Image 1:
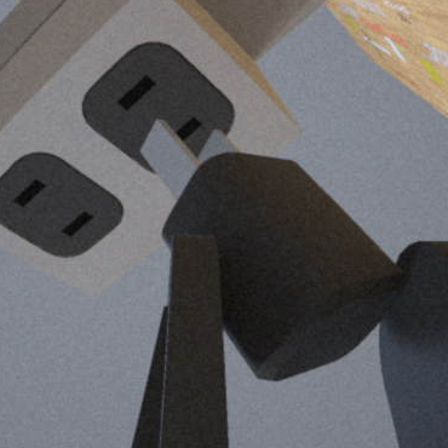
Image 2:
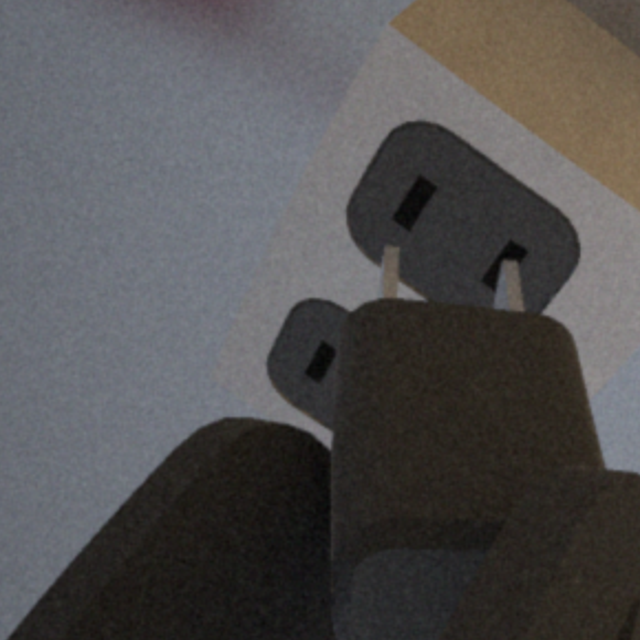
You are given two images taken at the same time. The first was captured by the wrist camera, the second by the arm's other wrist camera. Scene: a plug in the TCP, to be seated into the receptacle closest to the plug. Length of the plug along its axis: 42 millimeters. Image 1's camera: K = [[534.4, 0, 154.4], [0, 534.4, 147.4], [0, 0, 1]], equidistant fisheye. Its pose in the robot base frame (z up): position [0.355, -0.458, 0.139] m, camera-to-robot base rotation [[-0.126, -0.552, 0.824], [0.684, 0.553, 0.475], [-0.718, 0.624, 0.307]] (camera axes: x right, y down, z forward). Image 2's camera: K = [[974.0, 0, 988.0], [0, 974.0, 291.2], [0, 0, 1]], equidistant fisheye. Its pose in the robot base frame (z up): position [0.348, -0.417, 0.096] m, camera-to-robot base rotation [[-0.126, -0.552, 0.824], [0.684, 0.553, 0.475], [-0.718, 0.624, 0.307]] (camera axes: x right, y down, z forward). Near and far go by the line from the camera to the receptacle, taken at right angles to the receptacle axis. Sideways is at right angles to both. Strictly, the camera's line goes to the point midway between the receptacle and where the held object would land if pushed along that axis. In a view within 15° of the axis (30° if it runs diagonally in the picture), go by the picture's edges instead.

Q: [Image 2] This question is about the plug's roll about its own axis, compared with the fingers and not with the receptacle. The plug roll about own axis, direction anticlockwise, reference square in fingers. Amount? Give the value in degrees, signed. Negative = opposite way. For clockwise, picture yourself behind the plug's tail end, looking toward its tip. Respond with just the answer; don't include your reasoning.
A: -27

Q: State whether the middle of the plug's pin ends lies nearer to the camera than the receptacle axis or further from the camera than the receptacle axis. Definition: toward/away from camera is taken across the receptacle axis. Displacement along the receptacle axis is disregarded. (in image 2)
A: Nearer

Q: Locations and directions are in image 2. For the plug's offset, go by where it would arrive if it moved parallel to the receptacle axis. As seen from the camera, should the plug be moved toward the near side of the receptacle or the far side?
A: far

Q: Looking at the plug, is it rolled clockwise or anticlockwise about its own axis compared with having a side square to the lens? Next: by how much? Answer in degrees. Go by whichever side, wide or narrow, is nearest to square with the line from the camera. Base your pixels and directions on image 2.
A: Clockwise, 11°

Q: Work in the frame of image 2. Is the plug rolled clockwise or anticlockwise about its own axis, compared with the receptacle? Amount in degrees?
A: Anticlockwise, 20°

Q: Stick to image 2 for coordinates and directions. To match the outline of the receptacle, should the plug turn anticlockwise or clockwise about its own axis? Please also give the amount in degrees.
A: Clockwise, 20°

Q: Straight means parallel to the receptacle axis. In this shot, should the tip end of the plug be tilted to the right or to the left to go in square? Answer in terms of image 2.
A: It should be tilted to the right.
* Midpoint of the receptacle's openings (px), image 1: (160, 113)
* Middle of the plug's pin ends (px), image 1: (180, 139)
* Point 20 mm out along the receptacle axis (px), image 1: (180, 180)
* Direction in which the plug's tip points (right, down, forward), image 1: [-0.45, -0.58, 0.67]
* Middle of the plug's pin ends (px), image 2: (446, 277)
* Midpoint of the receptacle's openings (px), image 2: (459, 235)
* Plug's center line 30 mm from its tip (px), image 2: (463, 492)
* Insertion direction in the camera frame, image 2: [-0.14, -0.56, 0.81]
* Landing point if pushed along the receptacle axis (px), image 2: (472, 229)
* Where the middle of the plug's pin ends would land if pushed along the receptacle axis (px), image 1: (171, 110)
